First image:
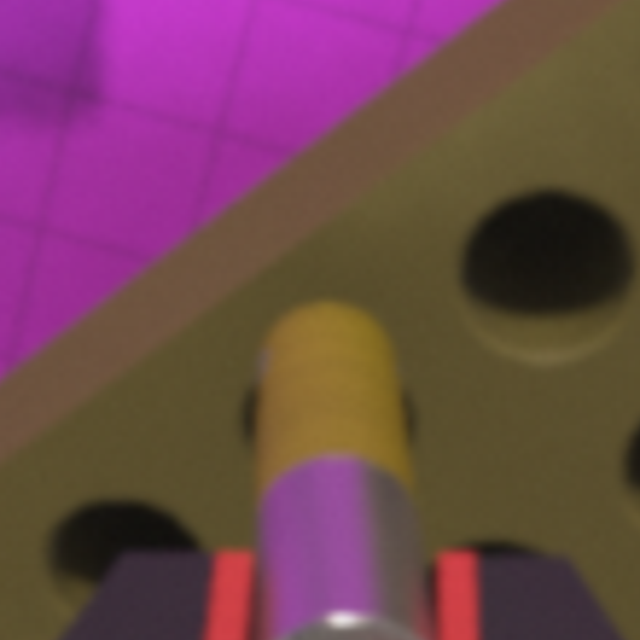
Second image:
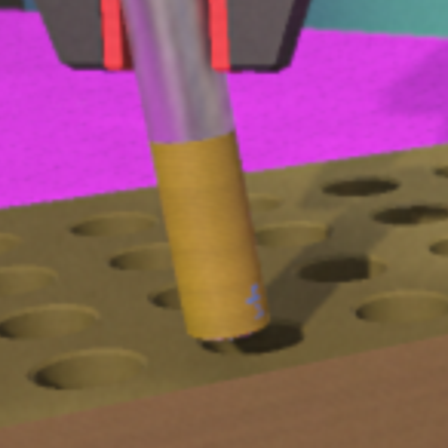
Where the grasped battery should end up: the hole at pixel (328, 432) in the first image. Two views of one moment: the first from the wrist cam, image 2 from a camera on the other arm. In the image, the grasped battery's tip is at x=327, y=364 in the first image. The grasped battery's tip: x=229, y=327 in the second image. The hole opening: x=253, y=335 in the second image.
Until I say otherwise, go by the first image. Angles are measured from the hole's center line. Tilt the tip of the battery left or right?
Right
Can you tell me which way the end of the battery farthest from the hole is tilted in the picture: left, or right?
Right
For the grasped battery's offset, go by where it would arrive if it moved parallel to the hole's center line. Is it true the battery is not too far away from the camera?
Yes
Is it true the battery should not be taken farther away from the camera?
No
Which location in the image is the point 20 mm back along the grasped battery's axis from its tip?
x=334, y=490
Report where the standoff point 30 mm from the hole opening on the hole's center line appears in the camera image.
x=308, y=638
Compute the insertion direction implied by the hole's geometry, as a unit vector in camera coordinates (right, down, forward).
[0.00, -0.28, 0.96]
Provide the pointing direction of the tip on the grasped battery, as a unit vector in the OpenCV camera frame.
[-0.07, -0.28, 0.96]
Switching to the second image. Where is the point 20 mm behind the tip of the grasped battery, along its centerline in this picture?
x=199, y=173
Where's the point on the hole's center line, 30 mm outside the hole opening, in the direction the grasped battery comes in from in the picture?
x=227, y=110
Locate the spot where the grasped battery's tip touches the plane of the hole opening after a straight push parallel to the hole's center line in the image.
x=232, y=356
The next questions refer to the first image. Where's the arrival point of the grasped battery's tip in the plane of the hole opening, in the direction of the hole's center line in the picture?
x=329, y=343
